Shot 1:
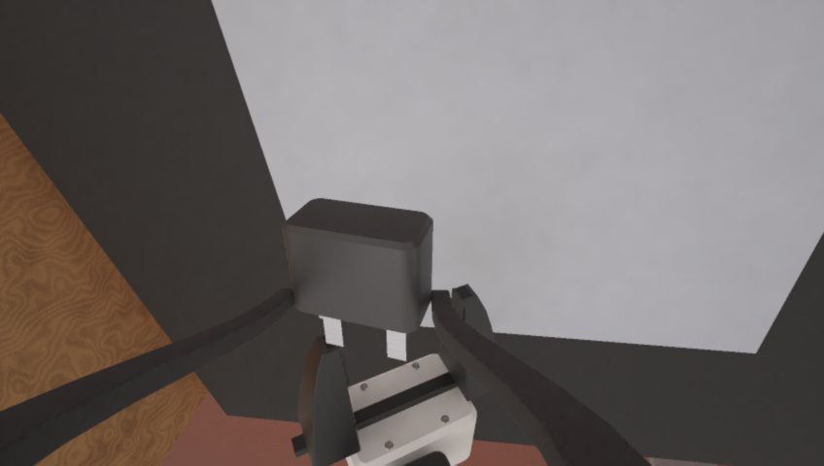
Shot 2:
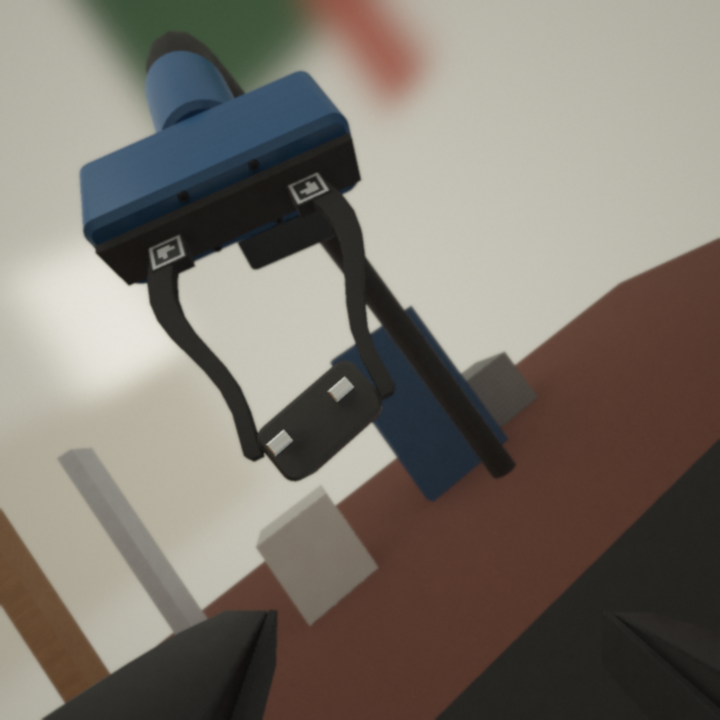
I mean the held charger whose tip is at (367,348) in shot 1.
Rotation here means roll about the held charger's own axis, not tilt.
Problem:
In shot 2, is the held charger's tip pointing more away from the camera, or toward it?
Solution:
toward

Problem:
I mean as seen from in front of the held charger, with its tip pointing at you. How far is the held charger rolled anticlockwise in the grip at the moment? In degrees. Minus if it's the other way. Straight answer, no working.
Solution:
16
